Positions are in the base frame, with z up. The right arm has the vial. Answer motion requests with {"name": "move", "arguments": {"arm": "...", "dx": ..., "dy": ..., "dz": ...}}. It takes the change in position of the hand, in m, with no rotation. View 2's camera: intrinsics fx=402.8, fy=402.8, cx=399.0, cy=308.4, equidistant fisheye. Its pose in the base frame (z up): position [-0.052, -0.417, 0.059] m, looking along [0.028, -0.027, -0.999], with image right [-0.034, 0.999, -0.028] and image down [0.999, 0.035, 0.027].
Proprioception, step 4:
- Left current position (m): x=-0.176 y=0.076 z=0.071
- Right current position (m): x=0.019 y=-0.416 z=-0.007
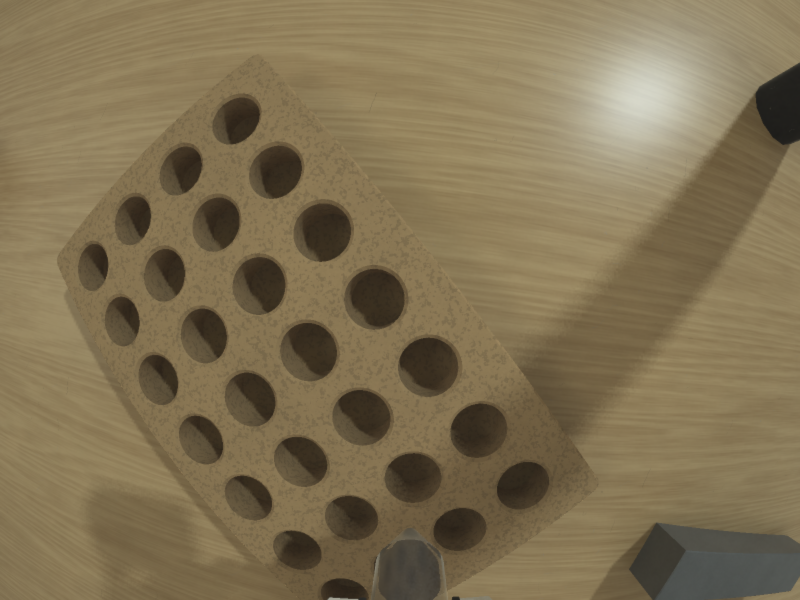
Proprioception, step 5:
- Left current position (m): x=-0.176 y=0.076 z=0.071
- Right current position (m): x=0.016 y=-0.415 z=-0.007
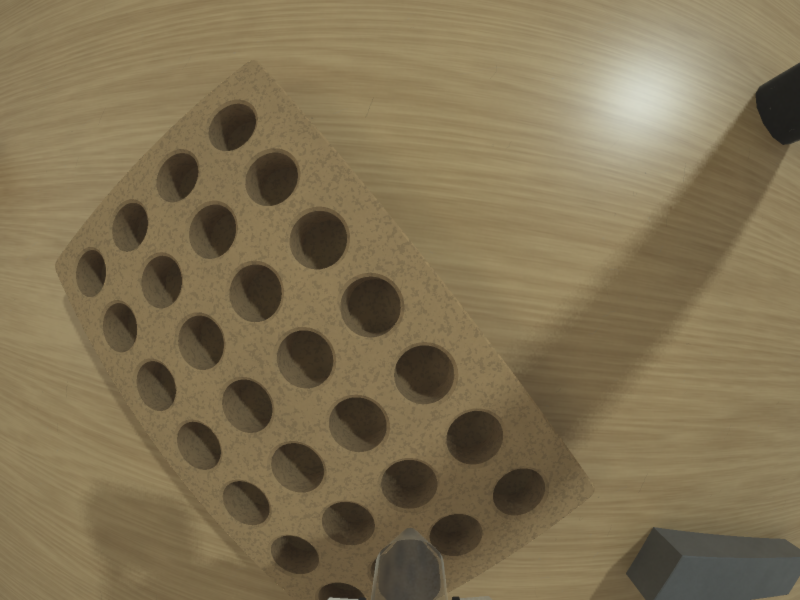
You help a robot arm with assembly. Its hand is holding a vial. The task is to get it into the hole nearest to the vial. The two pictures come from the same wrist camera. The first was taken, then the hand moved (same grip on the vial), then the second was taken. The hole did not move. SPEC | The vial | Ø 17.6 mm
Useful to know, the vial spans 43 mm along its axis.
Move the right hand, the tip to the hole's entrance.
{"name": "move", "arguments": {"arm": "right", "dx": -0.001, "dy": 0.000, "dz": -0.030}}
